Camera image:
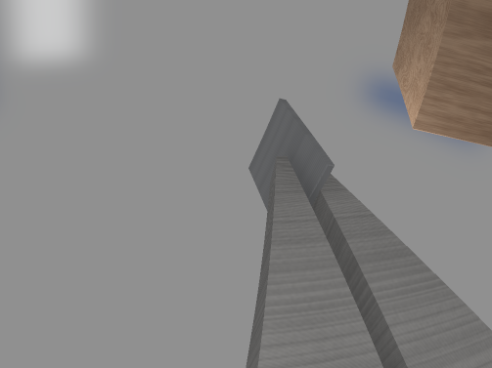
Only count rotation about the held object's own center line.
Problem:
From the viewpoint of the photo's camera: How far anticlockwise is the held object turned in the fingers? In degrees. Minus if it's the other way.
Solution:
-12.9
